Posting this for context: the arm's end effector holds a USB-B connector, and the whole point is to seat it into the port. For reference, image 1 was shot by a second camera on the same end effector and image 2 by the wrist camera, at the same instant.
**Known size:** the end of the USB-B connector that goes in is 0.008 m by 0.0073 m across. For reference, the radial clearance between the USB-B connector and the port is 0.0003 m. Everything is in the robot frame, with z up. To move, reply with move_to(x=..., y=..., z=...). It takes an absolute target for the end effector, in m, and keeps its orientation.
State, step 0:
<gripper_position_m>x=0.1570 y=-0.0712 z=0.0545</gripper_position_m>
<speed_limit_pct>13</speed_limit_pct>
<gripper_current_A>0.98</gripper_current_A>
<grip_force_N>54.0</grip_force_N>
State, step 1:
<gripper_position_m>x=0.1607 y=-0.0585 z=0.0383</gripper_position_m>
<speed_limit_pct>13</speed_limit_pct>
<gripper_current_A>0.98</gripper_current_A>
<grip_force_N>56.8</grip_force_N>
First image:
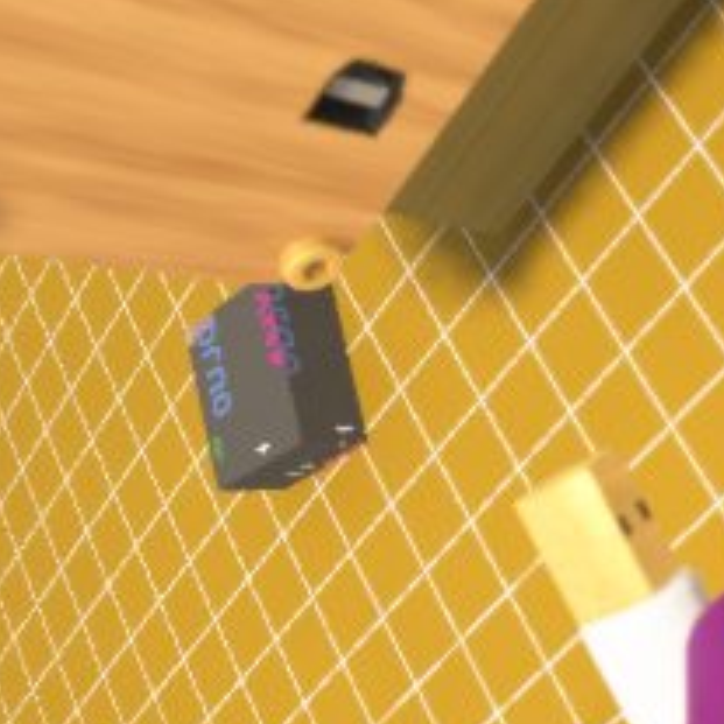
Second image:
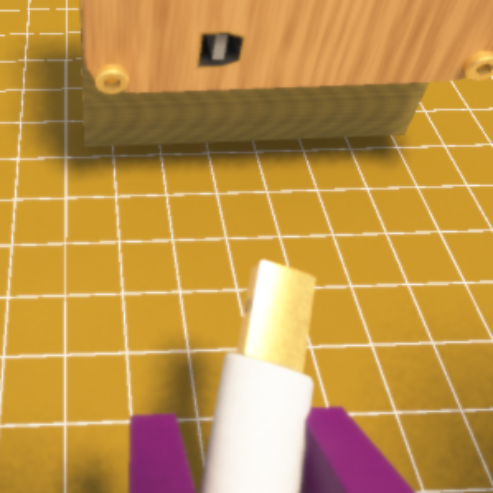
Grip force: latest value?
56.8 N

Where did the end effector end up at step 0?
x=0.1570 y=-0.0712 z=0.0545
